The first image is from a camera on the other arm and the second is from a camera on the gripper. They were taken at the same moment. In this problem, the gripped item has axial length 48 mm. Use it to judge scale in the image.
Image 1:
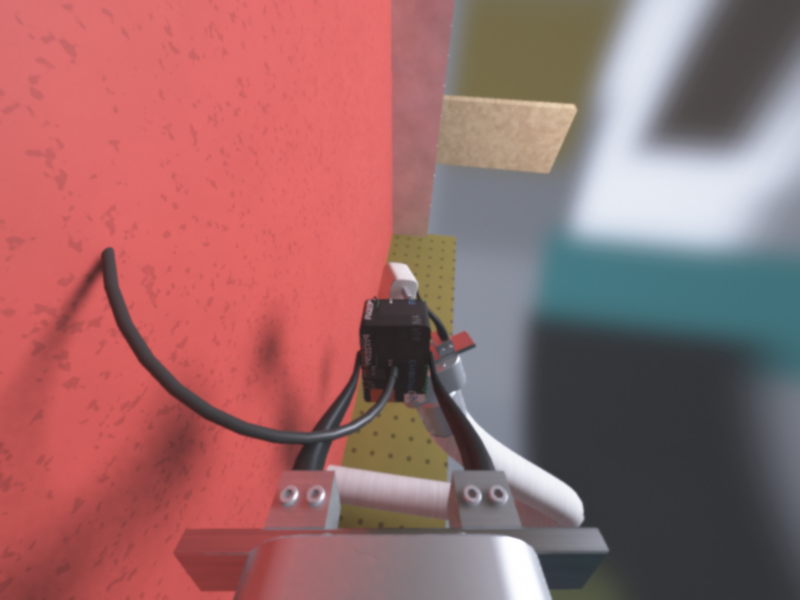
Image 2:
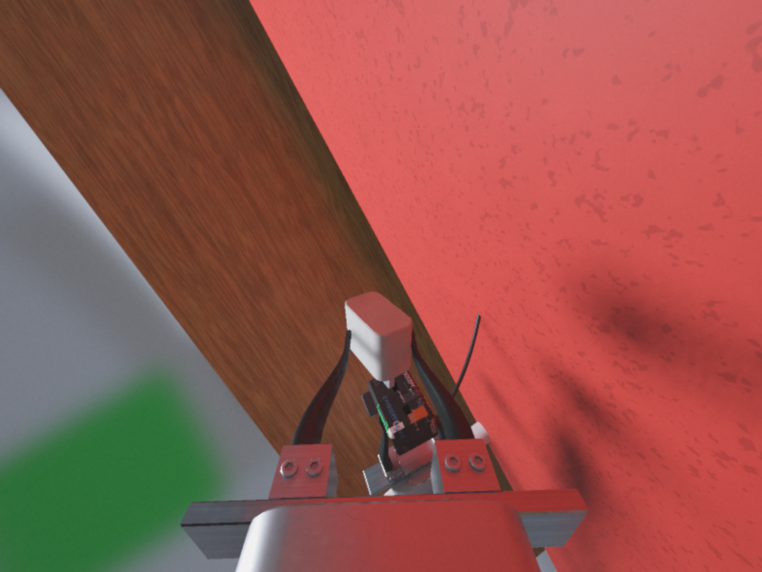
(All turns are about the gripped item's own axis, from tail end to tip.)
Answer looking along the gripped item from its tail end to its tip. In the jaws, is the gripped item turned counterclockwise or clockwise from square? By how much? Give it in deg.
32° counterclockwise
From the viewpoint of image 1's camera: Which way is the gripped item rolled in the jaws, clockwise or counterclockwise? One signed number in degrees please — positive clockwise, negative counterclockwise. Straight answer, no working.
32
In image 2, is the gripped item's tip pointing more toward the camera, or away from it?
Away
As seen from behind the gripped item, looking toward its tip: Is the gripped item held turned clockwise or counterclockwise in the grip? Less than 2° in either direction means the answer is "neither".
Counterclockwise
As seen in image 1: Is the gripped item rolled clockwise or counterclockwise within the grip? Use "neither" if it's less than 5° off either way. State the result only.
Clockwise
